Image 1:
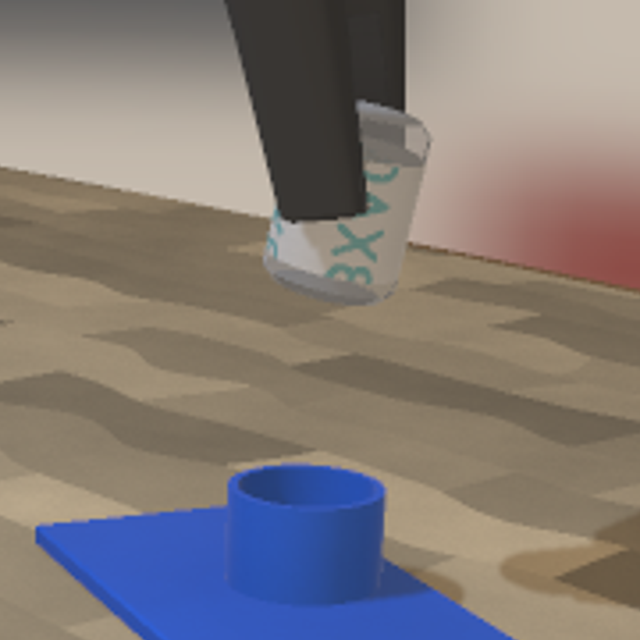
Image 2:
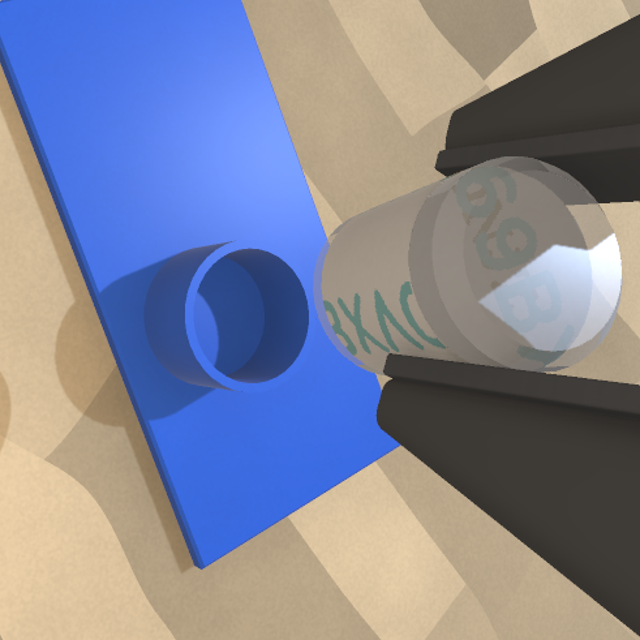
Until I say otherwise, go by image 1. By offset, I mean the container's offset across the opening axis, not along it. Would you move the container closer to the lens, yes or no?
No

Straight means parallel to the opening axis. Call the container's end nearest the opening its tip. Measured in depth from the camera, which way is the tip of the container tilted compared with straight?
Away from the camera

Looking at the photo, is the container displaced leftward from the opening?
No

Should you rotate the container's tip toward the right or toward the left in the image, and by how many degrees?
Toward the right, 10°

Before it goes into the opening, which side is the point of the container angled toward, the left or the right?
It's angled toward the left.
